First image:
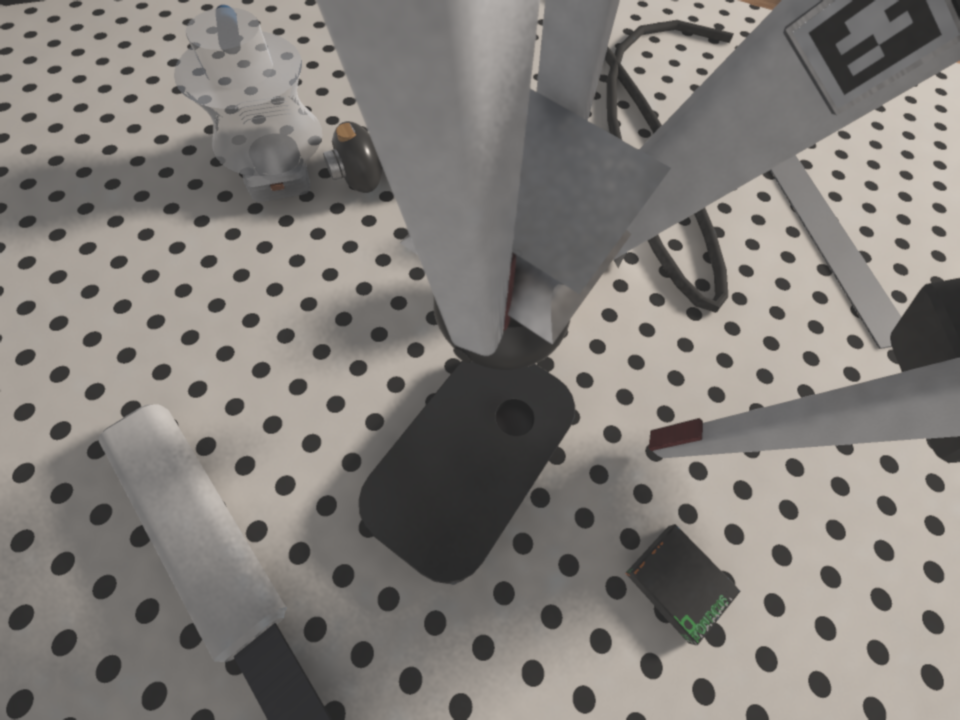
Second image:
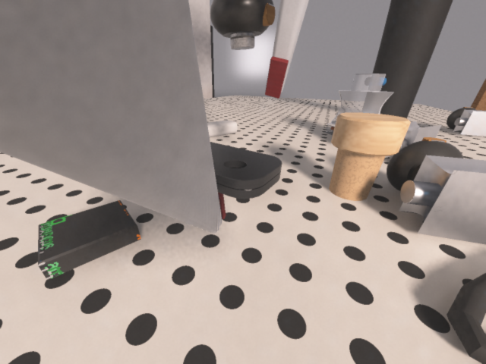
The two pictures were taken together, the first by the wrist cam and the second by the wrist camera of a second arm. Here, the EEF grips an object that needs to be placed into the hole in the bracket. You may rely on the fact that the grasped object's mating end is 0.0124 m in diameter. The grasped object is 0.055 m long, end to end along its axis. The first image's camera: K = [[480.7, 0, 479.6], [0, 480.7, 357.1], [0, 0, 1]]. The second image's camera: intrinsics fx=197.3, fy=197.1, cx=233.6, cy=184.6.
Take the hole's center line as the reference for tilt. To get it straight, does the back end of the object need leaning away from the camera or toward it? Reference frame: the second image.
Away from the camera
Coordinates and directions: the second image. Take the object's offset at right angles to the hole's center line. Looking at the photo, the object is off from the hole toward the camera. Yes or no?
No
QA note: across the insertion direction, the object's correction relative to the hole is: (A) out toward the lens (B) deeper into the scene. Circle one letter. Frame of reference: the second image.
A
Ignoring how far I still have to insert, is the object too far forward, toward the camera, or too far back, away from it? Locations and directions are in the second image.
It's too far back.
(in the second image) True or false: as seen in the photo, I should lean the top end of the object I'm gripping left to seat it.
False
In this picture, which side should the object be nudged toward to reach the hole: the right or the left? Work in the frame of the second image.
It should be nudged toward the left.
